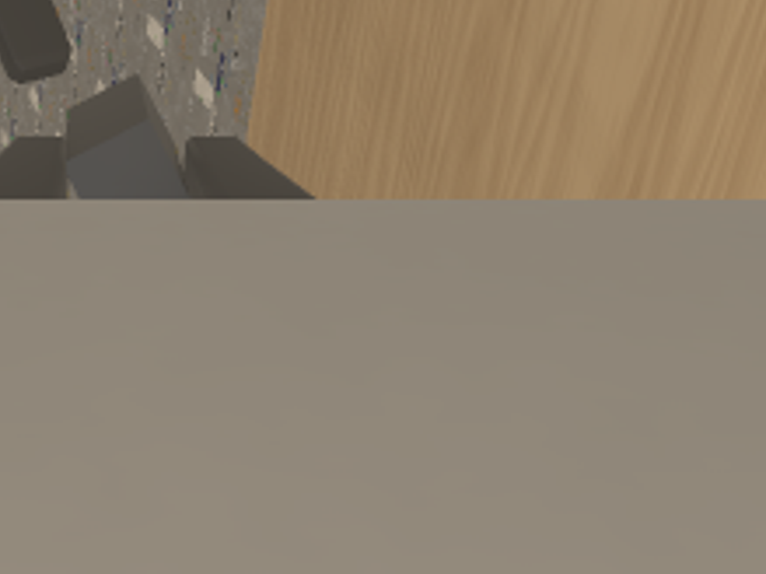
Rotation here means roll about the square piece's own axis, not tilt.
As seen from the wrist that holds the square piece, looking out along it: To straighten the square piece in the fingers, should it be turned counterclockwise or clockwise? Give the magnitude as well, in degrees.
28° clockwise
